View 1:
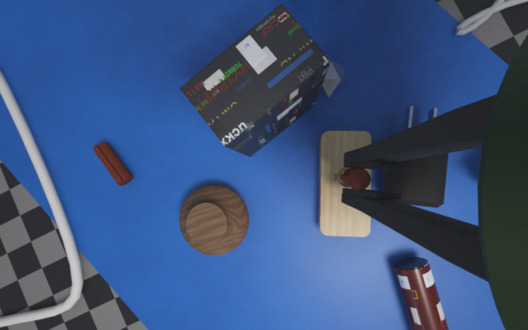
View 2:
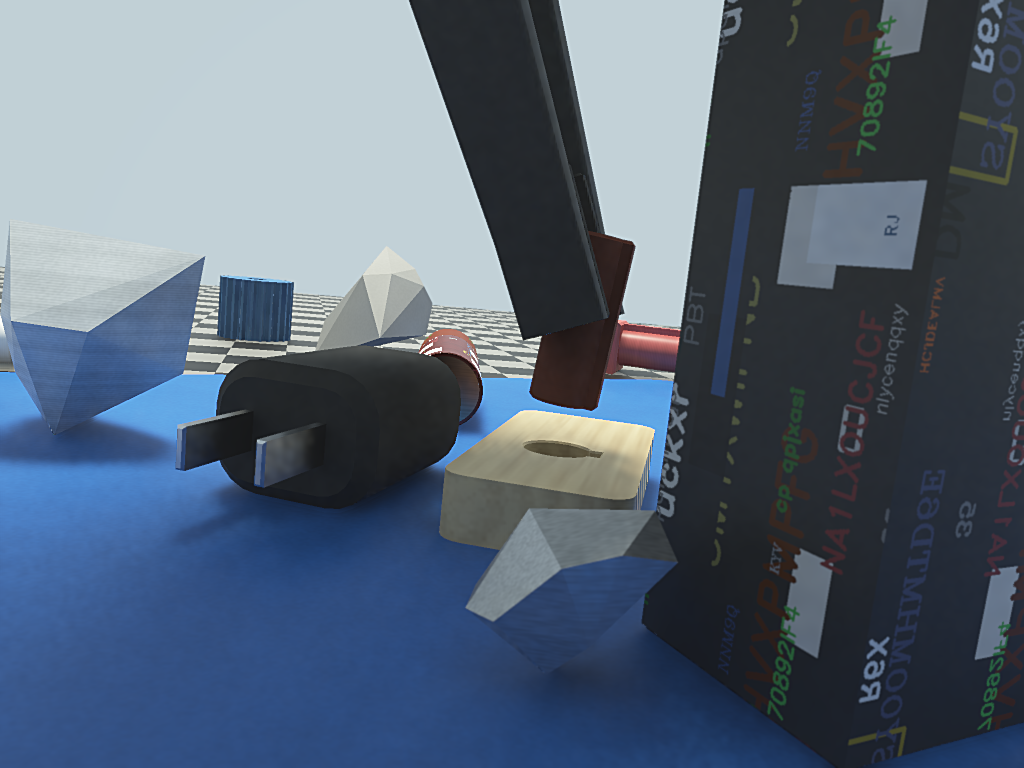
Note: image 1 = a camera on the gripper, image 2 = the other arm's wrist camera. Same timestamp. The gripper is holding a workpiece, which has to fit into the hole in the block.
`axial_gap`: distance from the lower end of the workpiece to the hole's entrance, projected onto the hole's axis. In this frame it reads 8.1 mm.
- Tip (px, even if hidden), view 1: [352, 177]
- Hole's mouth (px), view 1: [347, 176]
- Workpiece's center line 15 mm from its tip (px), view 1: [355, 178]
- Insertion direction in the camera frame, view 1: [0.09, 0.03, 1.00]
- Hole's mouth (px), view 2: [557, 448]
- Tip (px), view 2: [557, 401]
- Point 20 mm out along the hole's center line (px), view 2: [570, 333]
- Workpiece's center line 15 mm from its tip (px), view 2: [577, 315]
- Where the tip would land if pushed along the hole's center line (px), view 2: [552, 447]
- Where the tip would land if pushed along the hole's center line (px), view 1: [349, 176]

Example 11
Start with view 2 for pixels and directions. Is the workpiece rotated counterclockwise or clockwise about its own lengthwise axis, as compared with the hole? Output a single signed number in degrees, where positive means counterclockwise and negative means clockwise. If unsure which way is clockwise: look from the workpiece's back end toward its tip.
-2.6

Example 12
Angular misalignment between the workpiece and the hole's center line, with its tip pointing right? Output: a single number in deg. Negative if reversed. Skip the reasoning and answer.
-6.4

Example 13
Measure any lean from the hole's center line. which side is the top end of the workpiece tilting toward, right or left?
right

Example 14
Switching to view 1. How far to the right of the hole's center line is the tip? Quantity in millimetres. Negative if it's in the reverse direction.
+0.9

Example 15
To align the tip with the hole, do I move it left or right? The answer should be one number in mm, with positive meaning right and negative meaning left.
-0.9
